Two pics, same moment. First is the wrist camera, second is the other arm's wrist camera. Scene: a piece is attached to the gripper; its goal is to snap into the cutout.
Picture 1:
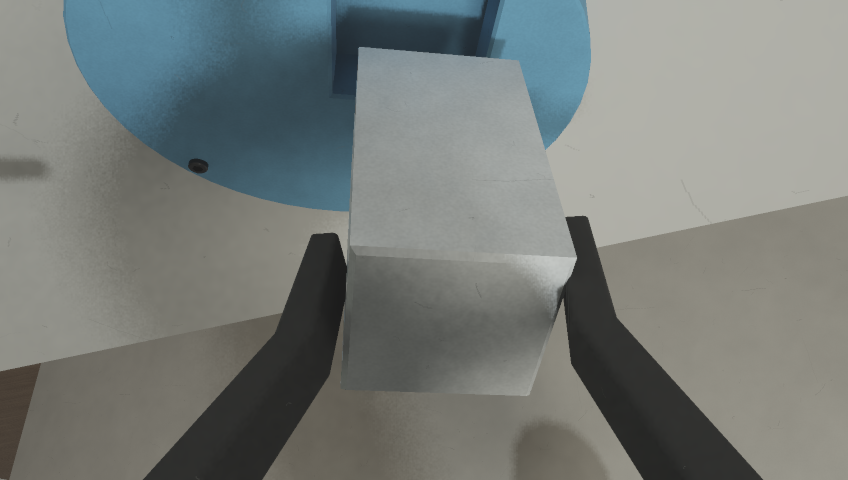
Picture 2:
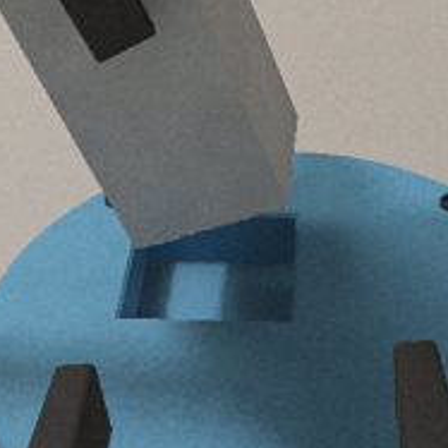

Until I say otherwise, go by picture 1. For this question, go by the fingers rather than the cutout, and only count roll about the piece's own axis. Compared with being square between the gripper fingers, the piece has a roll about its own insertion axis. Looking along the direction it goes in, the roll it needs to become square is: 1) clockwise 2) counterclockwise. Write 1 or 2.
2
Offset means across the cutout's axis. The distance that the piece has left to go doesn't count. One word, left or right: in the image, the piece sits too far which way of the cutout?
right
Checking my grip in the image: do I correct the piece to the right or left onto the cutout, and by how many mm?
Left, 6.2 mm
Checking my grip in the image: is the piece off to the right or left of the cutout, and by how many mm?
Right, 6.2 mm
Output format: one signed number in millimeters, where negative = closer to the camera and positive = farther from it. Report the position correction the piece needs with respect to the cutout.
-3.4
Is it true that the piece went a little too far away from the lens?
Yes
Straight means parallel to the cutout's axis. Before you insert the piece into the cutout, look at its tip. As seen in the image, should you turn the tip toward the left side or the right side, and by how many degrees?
The right side, 3 degrees
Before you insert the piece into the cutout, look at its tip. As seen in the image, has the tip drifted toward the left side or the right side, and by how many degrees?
The left side, 3 degrees
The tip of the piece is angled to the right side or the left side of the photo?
It is angled to the left side.
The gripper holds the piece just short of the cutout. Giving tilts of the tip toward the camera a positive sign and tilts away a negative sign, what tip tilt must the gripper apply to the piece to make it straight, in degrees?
+20°
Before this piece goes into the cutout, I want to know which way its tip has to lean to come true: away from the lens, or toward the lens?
Toward the lens
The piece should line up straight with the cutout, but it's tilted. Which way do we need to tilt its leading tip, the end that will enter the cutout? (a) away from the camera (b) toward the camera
b
